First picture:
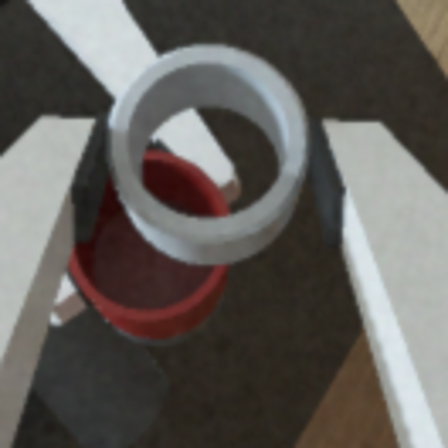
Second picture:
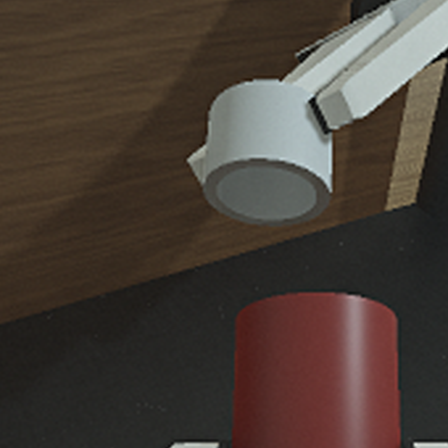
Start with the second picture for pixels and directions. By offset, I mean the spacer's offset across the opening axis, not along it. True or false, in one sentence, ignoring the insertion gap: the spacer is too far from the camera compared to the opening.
True, it is too far from the camera.
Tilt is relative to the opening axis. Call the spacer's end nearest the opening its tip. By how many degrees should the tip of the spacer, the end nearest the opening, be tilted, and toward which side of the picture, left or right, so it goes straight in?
1.9° to the right
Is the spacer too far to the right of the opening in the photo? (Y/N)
N
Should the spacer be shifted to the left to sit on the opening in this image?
No
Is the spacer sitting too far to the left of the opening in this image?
Yes
